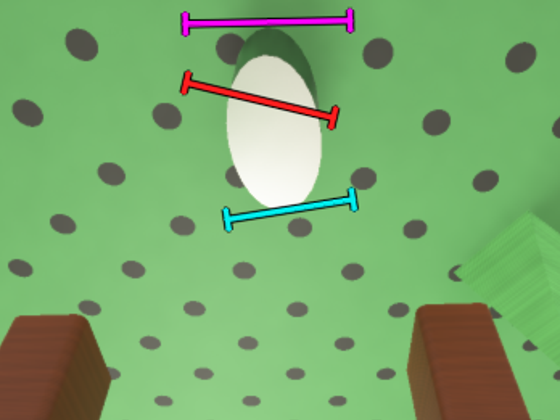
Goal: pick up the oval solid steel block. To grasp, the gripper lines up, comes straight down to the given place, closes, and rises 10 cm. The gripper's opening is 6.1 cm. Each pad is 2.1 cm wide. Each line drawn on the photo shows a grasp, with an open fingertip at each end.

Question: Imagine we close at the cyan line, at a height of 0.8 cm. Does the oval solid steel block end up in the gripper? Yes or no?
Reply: No
